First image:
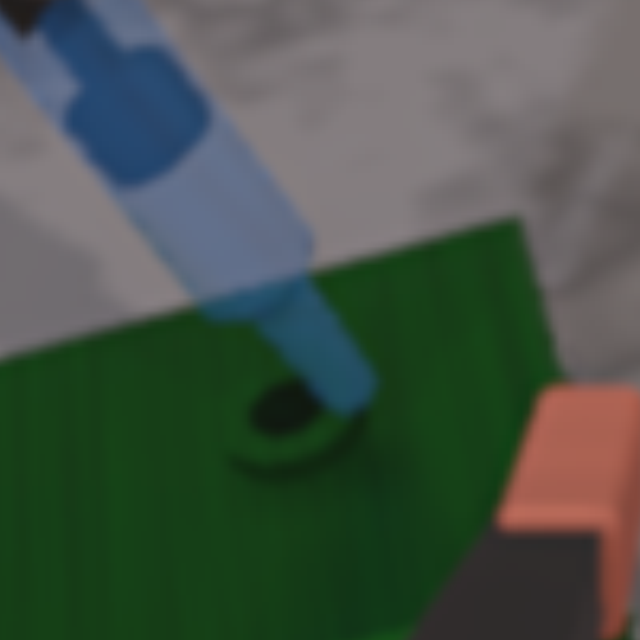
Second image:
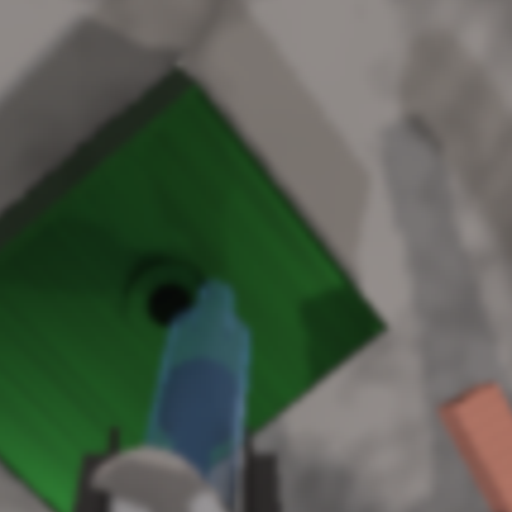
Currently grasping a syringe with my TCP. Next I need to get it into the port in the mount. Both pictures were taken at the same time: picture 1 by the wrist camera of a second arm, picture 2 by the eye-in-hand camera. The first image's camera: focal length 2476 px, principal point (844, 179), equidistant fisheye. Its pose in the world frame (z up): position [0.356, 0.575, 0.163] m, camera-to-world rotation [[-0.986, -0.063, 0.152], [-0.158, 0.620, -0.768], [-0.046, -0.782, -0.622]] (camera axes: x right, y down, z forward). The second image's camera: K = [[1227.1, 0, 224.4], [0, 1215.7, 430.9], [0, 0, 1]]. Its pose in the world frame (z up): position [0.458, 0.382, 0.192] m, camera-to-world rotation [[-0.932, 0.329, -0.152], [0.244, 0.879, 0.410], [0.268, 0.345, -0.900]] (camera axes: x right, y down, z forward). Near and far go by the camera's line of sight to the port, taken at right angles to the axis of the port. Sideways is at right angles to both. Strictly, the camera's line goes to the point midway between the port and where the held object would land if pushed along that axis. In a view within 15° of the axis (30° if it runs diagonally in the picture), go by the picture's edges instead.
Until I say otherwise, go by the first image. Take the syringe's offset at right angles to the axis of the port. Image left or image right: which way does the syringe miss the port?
Image right

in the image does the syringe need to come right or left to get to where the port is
left

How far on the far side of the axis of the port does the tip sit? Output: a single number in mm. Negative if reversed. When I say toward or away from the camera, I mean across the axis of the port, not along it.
-3.5

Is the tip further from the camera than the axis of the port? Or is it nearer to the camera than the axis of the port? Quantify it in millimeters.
Nearer, 3.5 mm

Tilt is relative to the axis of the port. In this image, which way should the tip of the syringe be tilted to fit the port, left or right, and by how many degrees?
Left, 15.1 degrees

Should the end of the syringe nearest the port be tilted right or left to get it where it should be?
left
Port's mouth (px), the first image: (287, 407)
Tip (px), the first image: (353, 391)
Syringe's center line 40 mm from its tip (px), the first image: (80, 40)
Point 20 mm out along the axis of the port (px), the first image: (217, 230)
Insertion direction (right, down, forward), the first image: [0.13, 0.76, 0.63]
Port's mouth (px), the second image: (170, 305)
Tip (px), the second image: (216, 295)
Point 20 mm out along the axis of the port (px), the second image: (194, 352)
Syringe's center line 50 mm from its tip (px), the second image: (186, 484)
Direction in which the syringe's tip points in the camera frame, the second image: [0.06, -0.51, 0.86]
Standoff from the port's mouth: 2.1 mm
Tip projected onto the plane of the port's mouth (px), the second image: (213, 291)
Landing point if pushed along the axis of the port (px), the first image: (359, 409)

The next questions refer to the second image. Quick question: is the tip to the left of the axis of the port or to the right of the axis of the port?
Right
